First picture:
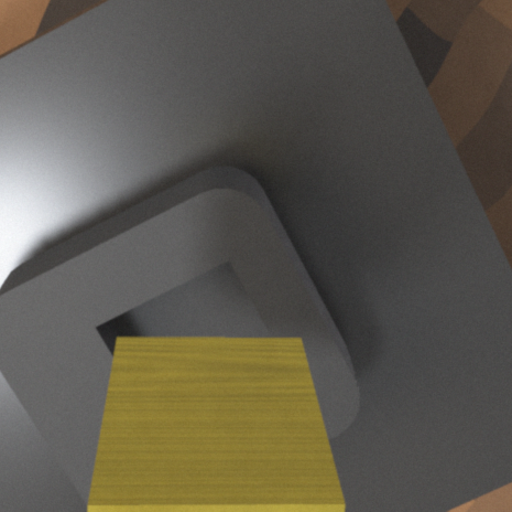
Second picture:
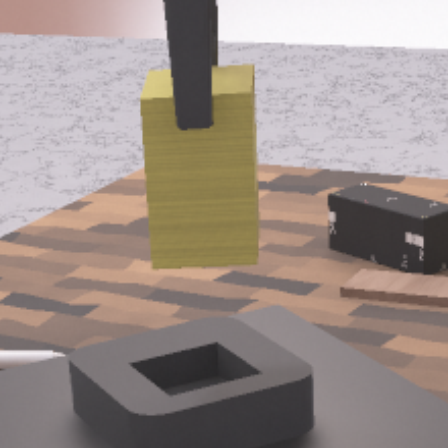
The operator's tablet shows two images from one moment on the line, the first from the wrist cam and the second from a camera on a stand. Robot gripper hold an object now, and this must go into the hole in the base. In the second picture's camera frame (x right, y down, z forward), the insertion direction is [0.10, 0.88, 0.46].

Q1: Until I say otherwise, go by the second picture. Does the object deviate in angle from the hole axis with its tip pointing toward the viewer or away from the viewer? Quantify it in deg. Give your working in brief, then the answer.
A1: If it were straight, the object would be seen about 72° from end-on
It's seen about 70° from end-on
Its tail end leans 72 - 70 = 2° toward the viewer, so its tip points away from the viewer
=> Away, 2 degrees

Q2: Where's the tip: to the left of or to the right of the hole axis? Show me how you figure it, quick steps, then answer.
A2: Tip at (207, 248), hole at (194, 368)
Gap along the axis ≈ 46.8 mm
Pushed straight in, it lands at (214, 371)
Its miss has a component of 19.7 px to the right
Scale that way ≈ 2.72 px/mm
Offset = 19.7 / 2.72 = 7.2 mm
=> Right

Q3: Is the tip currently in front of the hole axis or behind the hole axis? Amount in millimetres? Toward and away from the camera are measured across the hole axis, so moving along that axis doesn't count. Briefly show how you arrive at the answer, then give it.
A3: The second picture: tip at (207, 248), hole at (194, 368)
The first picture: tip at (207, 420), hole at (197, 356)
Let g be the gap along the axis, d the offset away from the second picture's camera, and s the offset to the right in the second picture
s ≈ 7.2 mm
In the second picture it looks 41.8 mm out along the axis: 0.93 g + 0.38 d = 41.8
In the first picture it looks 3.1 mm across the axis (right is positive): -0.99 d - 0.13 s = 3.1
Solving: g = 46.6 mm, d = -4.1 mm
=> In front, 4.1 mm

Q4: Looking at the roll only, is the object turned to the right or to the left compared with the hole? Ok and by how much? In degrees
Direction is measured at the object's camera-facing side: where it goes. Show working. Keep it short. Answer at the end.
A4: Across its tip, its midline runs from (155, 251) to (258, 246)
Matched to the hole, that would run from (160, 259) to (252, 237)
So it's rolled about 29° to the left
=> Left, 29 degrees
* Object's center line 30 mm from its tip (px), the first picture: (210, 503)
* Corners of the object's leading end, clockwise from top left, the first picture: (116, 336), (301, 337), (293, 499), (118, 500)
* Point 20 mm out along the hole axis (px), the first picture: (194, 393)
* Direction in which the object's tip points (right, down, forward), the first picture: [-0.05, -0.28, 0.96]
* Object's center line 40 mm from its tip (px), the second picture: (201, 137)
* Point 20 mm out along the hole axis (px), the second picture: (190, 317)
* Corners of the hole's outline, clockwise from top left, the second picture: (128, 363), (216, 342), (262, 373), (169, 396)
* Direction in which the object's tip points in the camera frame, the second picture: [0.09, 0.87, 0.49]
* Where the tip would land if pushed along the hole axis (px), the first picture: (211, 328)
